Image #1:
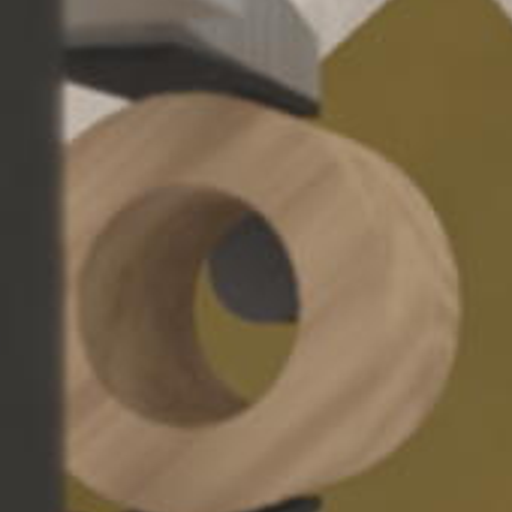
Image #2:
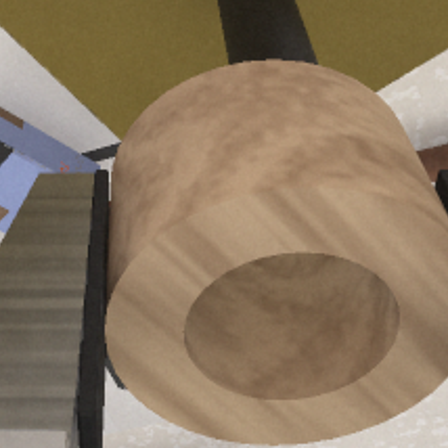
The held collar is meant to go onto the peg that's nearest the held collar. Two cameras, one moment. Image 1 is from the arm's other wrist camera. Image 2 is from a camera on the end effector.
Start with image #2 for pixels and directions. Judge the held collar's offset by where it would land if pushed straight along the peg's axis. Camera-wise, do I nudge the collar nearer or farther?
nearer
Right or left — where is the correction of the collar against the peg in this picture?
Right
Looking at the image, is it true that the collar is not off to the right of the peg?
Yes
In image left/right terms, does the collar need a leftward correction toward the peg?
No
